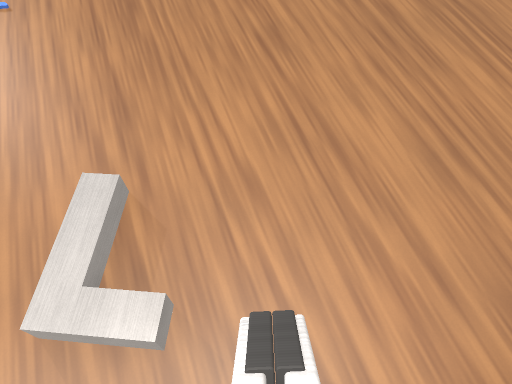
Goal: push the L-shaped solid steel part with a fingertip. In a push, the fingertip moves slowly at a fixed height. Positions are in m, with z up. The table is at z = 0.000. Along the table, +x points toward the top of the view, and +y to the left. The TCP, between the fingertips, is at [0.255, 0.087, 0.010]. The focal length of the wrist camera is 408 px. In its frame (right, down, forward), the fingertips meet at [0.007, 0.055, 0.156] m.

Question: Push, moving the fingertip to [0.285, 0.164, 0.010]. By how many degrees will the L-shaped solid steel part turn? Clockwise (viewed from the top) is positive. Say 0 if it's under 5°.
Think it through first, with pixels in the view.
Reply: The push goes from [273, 336] to [94, 266].
In the view, it goes mostly left.
The center of mass is at [94, 271]. Projected to the push's height, it's at [91, 268].
The push's line passes through the center of mass.
Pushing left, through the center of mass, slides it with almost no turn.
Answer: 0

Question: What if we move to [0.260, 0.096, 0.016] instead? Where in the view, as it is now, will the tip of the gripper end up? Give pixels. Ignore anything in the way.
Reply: [249, 320]

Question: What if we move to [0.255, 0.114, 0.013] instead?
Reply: [202, 335]

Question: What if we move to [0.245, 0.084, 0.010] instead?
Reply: [283, 366]

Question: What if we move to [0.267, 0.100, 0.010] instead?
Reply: [241, 308]

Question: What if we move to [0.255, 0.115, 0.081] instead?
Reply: [152, 267]
